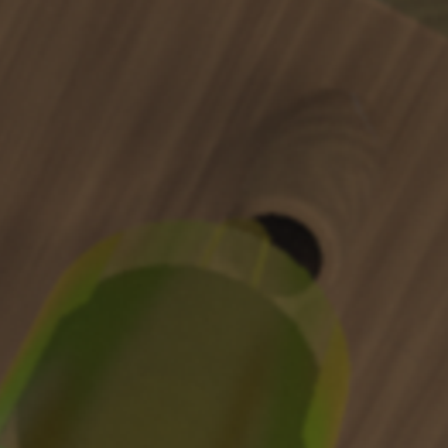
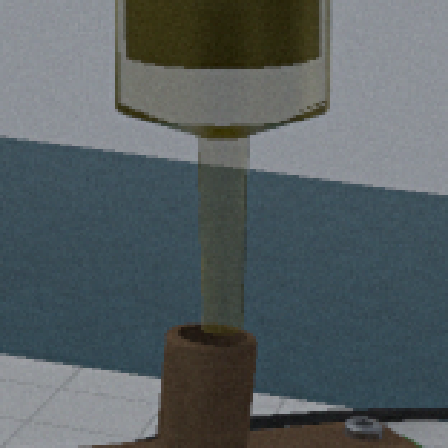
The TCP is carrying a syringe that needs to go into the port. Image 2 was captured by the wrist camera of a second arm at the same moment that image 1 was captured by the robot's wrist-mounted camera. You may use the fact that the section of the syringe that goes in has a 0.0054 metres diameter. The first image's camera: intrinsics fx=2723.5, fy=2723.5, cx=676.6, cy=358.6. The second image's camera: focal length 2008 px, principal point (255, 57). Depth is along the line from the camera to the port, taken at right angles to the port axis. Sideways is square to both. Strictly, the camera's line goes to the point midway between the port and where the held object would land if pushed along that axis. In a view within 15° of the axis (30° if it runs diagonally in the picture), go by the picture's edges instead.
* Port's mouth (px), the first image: (276, 255)
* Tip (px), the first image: (241, 242)
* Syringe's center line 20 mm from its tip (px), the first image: (201, 343)
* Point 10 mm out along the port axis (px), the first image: (249, 309)
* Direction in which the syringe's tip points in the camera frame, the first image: [0.00, -0.41, 0.91]
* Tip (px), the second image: (222, 329)
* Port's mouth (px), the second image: (212, 335)
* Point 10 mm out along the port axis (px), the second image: (220, 244)
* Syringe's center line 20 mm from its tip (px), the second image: (223, 144)
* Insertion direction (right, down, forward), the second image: [-0.09, 0.98, 0.14]
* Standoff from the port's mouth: 1.6 mm
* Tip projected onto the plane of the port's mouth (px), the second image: (221, 343)
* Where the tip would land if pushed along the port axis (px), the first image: (246, 233)
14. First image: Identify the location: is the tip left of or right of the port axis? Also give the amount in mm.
3.0 mm left
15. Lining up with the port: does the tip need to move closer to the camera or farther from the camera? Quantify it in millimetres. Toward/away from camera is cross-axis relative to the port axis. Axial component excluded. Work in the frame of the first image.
0.5 mm farther
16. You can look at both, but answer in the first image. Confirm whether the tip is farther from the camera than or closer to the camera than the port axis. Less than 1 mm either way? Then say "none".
none
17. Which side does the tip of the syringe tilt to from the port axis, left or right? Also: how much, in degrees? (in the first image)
3° left
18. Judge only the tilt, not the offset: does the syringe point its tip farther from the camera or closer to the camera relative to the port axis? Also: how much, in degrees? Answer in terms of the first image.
5° farther
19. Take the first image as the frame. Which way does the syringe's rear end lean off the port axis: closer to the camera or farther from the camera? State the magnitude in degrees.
5° closer
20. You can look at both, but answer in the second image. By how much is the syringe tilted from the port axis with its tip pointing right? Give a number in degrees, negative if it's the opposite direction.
5
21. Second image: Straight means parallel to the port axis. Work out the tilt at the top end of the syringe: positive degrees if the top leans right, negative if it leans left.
-5°
